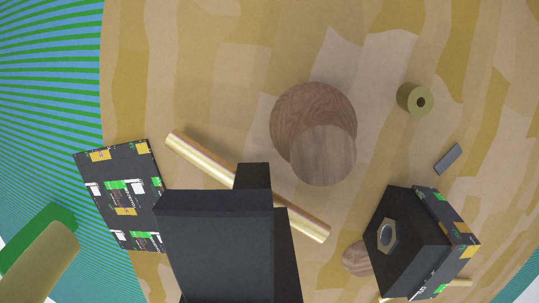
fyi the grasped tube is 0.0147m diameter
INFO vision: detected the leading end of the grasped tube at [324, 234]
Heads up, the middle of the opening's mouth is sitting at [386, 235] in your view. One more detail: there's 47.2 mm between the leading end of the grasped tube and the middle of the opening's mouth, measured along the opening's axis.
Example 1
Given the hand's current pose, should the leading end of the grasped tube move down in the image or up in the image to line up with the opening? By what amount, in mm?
3.8 mm up
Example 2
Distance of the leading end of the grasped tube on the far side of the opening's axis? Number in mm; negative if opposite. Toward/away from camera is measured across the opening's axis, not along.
4.8
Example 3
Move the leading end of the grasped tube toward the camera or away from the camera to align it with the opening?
toward
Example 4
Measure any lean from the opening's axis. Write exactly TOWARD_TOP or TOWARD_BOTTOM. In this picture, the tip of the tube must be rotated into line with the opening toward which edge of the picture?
TOWARD_TOP
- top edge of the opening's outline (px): [387, 224]
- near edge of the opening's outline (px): [391, 235]
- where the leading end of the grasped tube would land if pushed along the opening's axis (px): [382, 240]
